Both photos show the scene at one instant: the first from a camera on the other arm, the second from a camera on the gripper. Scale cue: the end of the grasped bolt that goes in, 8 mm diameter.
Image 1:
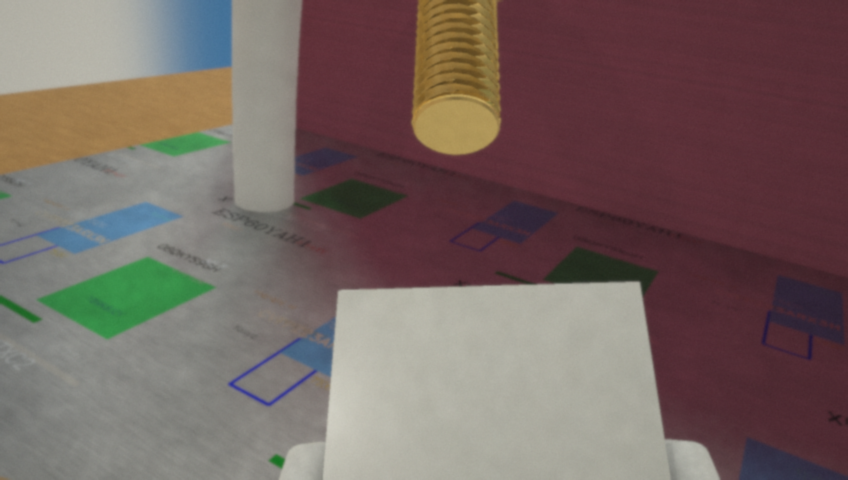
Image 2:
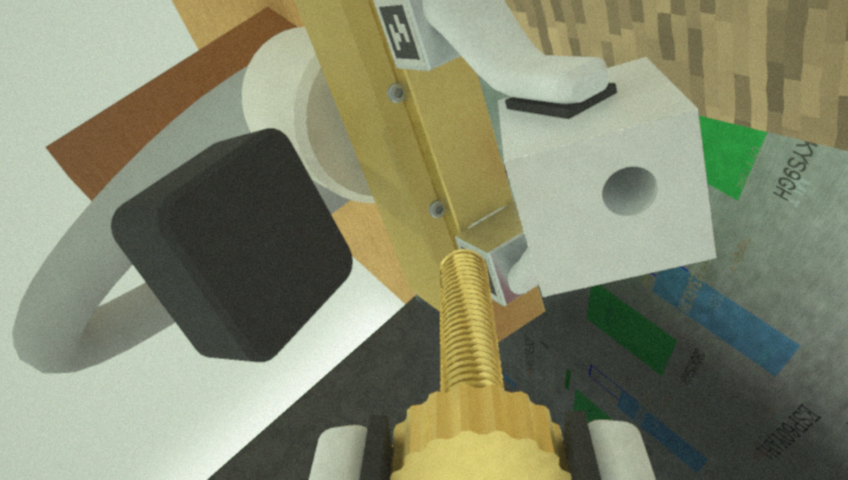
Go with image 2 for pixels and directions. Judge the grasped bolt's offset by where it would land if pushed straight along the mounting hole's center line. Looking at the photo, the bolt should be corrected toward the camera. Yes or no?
Yes
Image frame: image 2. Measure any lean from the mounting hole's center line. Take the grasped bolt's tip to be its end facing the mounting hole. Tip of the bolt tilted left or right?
Left
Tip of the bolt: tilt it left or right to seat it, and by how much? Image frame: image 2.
Right by 3°
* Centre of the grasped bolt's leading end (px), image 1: (456, 128)
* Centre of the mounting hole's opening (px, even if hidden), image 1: (464, 348)
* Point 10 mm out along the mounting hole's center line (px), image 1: (462, 273)
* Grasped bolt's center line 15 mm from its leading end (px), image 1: (457, 13)
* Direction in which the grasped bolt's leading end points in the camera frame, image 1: [-0.03, 0.86, -0.51]
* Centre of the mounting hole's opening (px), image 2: (629, 191)
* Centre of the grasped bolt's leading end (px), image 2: (463, 268)
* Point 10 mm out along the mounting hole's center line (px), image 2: (643, 218)
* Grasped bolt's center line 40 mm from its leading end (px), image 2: (477, 459)
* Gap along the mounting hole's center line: 10.6 mm
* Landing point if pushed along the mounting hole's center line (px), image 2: (464, 237)
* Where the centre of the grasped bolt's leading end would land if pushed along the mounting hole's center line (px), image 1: (457, 234)
